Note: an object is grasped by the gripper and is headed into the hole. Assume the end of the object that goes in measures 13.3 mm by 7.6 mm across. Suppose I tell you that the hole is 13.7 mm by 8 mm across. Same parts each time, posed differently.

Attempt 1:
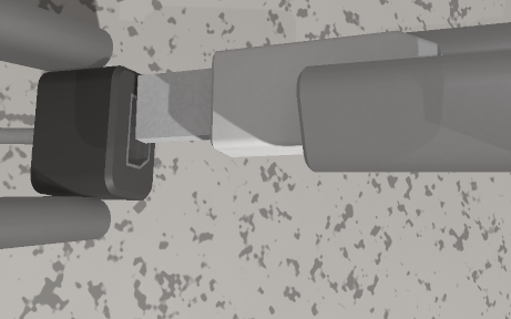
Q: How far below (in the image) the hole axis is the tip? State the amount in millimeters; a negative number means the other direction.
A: -4.5
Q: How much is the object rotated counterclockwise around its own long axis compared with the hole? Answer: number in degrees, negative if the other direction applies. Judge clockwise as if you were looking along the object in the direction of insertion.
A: -1.1
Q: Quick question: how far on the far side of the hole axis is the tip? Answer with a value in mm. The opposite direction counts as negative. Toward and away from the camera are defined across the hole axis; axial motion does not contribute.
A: 0.9
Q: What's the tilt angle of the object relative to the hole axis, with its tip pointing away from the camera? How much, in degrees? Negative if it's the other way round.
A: -4.9
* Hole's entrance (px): (139, 133)

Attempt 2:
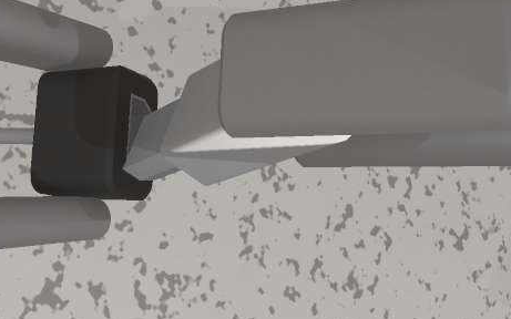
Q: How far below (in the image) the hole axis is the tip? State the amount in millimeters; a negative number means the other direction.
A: 4.0
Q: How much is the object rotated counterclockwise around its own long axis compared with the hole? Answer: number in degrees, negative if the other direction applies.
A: -27.2
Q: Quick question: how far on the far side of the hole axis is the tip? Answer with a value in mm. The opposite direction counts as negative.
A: -0.9
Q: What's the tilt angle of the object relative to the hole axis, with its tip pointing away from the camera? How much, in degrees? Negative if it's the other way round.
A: 24.5
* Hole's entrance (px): (139, 133)

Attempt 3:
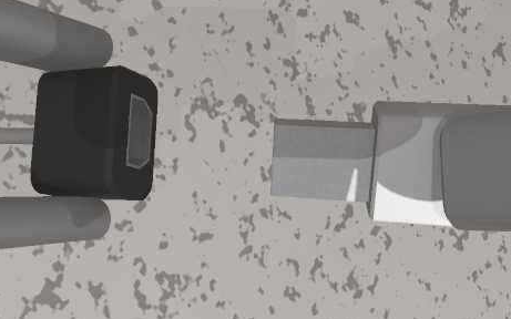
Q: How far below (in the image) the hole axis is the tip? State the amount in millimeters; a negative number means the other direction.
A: 4.8
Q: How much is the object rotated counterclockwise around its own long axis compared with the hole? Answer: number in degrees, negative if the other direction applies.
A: 25.6
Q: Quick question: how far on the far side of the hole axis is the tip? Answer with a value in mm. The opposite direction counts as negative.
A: -3.3
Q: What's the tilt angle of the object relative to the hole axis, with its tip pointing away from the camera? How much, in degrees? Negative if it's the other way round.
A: -20.4
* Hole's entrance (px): (139, 133)

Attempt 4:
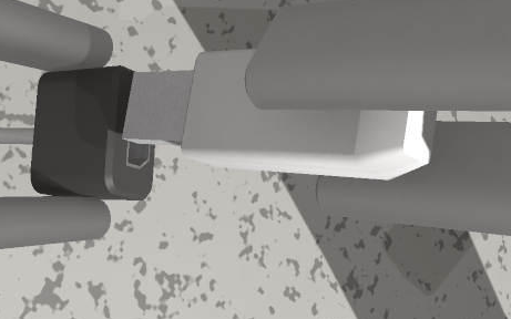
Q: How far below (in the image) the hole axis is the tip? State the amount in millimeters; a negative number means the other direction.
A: -4.7
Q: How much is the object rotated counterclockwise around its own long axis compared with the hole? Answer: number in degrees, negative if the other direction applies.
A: -2.8
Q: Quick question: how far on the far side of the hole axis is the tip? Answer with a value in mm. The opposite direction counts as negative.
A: -6.2
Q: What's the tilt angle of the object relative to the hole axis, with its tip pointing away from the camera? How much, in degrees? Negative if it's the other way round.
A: 12.8
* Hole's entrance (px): (139, 133)

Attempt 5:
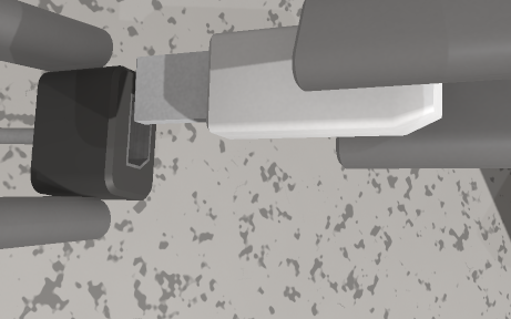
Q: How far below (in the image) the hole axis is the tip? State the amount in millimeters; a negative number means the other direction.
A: -8.4
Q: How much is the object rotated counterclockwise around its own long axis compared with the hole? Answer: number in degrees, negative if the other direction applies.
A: 2.0
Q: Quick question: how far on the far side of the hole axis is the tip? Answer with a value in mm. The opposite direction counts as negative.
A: 1.3
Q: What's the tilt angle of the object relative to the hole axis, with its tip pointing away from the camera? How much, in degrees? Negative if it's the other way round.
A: -2.3
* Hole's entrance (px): (139, 133)
